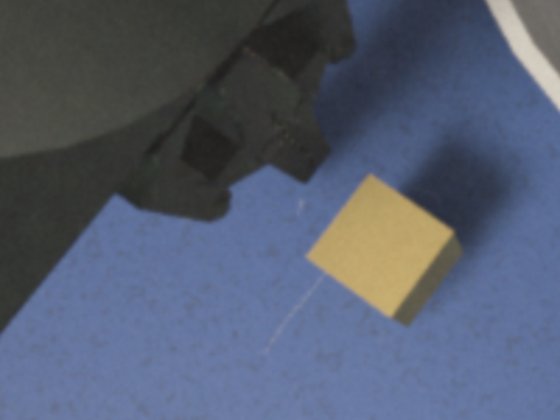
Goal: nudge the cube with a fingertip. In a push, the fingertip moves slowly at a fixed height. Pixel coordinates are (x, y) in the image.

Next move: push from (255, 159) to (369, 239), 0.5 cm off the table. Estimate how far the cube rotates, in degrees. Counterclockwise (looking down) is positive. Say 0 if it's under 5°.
0
